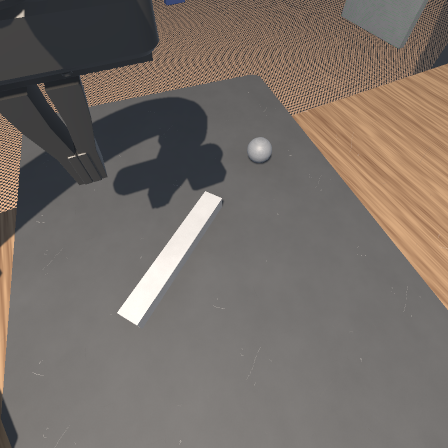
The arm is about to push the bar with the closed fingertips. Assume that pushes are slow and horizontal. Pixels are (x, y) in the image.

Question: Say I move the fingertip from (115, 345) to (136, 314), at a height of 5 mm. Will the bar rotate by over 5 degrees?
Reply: No

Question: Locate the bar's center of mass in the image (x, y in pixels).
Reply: (177, 251)
